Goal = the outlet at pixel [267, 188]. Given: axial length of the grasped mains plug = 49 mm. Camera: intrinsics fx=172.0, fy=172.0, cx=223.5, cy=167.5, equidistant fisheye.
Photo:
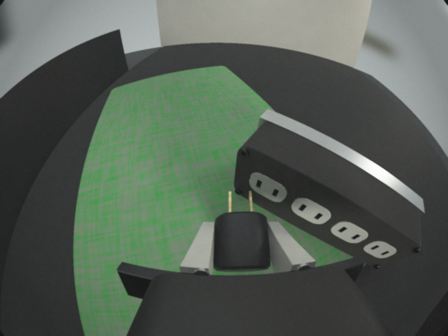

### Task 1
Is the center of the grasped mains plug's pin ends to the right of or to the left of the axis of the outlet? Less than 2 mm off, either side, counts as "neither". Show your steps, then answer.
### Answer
Tip at x=239, y=193, outlet at x=267, y=188
Gap along the axis ≈ 13.2 mm
Pushed straight in, it lands at x=249, y=179
Its miss has a component of 19.1 px to the left
Scale that way ≈ 1.47 px/mm
Offset = 19.1 / 1.47 = 13.0 mm
Answer: Left

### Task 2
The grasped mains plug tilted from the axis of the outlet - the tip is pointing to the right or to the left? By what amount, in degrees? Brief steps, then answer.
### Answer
Tip at x=239, y=193
30 mm back along its center line: x=241, y=238
If it were straight, that would be at x=212, y=229
The difference has a component of 28.9 px to the right
At about 1.74 px/mm, that's 28.9 / 1.74 = 16.6 mm
Its rear end leans asin(16.6 / 30) = 34° that way, so its tip points to the left
Answer: 34 degrees left

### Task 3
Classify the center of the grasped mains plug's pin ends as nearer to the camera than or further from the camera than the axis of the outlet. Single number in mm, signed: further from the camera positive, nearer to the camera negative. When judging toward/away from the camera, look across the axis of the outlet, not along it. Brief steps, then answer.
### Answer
Tip at x=239, y=193, outlet at x=267, y=188
Gap along the axis ≈ 13.2 mm
Pushed straight in, it lands at x=249, y=179
Its miss has a component of 2.1 px further from the camera
Scale that way ≈ 0.84 px/mm
Offset = 2.1 / 0.84 = 2.5 mm
Answer: 2.5

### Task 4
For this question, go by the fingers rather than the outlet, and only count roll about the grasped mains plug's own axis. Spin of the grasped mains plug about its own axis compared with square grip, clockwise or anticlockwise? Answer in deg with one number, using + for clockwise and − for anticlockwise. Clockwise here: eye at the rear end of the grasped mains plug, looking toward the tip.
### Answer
-4

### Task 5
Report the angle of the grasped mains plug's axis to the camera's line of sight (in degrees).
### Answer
61
